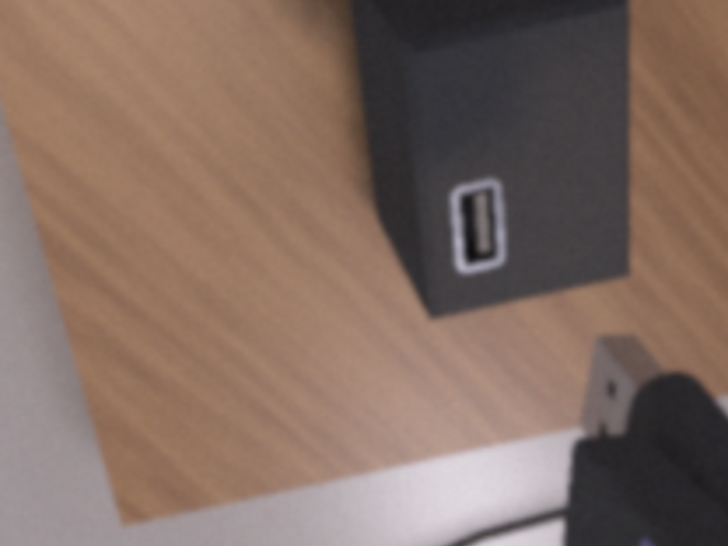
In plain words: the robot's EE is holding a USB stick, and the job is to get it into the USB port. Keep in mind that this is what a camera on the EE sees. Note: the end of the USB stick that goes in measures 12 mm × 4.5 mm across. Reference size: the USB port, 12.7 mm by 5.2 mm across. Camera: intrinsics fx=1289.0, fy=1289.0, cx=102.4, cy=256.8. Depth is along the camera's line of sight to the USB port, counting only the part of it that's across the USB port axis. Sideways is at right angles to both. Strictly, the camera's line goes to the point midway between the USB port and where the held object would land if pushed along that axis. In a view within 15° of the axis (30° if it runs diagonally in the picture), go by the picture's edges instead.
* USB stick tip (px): (606, 379)

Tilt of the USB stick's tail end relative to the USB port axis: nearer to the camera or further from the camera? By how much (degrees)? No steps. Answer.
Nearer, 3°
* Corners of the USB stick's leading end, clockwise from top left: (595, 334), (635, 332), (617, 423), (577, 425)

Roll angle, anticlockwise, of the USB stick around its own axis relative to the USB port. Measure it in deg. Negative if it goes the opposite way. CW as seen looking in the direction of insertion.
-11
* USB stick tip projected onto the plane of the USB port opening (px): (474, 188)

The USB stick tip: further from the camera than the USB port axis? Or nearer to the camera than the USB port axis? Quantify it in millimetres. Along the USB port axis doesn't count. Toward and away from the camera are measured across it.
Nearer, 5.9 mm
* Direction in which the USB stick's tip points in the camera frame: [-0.06, -0.47, 0.88]
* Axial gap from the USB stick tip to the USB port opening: 45.0 mm
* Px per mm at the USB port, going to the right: 7.2
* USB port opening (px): (478, 227)
